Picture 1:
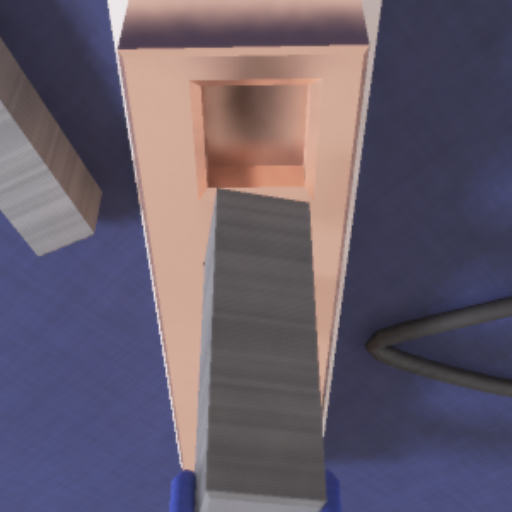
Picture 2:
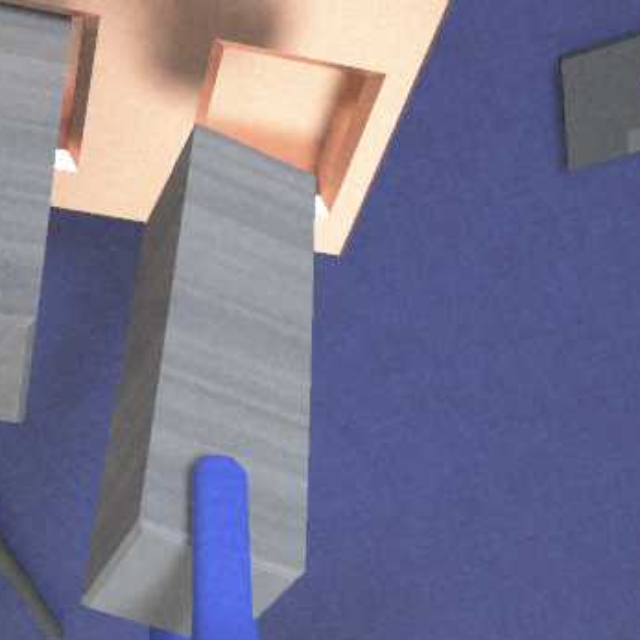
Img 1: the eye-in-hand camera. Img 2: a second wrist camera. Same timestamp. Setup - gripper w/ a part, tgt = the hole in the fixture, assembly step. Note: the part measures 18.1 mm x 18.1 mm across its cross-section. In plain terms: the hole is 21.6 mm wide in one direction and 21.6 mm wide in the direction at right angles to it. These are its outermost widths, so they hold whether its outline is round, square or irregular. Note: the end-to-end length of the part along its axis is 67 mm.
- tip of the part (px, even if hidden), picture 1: (254, 230)
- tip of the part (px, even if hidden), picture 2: (228, 196)
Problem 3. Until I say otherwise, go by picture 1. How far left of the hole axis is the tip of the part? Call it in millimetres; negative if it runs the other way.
0.3
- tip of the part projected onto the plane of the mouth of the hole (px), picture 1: (254, 180)
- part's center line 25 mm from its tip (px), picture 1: (254, 323)
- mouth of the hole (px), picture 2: (276, 134)
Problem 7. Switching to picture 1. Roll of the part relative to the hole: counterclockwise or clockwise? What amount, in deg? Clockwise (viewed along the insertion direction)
11° clockwise
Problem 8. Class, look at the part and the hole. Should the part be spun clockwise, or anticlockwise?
anticlockwise
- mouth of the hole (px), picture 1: (255, 144)
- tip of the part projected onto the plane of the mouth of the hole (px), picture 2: (226, 123)
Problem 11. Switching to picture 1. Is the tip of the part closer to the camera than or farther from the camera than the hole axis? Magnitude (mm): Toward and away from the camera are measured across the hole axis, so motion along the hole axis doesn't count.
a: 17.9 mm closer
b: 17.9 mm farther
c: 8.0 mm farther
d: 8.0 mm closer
c
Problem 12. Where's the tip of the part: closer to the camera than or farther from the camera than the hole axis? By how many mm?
8.0 mm farther
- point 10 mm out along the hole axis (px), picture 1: (256, 172)
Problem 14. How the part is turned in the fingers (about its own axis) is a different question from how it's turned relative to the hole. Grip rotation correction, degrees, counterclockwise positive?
+11°
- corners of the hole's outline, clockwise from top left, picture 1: (200, 91), (311, 89), (305, 192), (206, 193)
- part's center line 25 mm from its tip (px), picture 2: (215, 318)
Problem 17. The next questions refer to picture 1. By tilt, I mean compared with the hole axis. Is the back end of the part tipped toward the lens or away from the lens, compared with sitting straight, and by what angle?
Away from the lens, 5°
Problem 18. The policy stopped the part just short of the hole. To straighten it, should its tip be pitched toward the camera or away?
Its tip should be pitched away from the camera.
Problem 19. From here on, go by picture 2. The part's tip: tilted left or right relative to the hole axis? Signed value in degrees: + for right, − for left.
5
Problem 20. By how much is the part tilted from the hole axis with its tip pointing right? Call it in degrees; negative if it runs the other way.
5
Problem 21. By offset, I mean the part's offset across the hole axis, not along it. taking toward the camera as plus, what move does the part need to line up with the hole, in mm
-2.7 mm
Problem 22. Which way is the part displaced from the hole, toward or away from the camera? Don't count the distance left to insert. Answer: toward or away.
toward
